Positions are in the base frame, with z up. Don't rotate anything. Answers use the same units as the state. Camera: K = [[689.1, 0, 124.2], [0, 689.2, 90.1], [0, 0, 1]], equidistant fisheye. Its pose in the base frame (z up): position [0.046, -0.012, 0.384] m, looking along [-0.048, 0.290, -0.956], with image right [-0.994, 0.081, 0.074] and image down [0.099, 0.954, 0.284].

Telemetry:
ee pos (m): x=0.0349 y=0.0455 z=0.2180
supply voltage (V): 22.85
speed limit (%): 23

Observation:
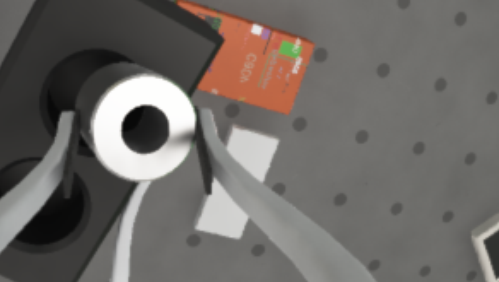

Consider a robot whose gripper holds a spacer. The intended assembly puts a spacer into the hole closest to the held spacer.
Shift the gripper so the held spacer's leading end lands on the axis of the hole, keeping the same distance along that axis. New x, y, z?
x=0.0418 y=0.0445 z=0.2180
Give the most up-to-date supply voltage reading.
22.85 V
